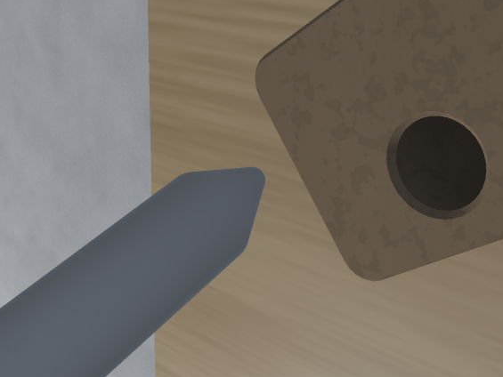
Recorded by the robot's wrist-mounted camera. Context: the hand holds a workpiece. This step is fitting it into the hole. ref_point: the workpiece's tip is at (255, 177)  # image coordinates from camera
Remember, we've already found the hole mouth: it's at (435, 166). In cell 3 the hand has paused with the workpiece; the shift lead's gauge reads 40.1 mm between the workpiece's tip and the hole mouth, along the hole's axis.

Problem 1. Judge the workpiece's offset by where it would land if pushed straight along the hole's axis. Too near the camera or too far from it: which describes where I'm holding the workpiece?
Too far from it.
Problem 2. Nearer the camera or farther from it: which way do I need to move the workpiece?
Nearer the camera.
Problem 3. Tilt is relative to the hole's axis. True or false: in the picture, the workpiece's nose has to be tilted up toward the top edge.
False
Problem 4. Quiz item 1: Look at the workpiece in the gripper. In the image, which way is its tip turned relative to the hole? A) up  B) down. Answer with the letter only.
A
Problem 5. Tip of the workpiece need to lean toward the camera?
Yes
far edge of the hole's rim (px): (399, 185)
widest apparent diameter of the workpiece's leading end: 23 px
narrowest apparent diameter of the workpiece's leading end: 17 px
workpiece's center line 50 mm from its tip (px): (77, 323)
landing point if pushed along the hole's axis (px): (374, 117)
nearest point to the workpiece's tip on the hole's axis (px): (322, 236)
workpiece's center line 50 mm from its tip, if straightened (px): (44, 284)
